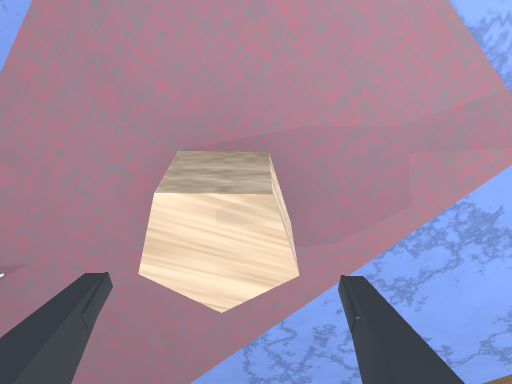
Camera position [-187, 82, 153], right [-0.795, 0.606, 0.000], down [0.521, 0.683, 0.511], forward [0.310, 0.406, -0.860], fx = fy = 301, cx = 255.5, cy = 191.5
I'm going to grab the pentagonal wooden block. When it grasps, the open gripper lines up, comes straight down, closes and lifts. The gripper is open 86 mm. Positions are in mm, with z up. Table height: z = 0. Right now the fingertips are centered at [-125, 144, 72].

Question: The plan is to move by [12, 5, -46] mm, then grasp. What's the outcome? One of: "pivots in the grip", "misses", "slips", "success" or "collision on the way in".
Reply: success
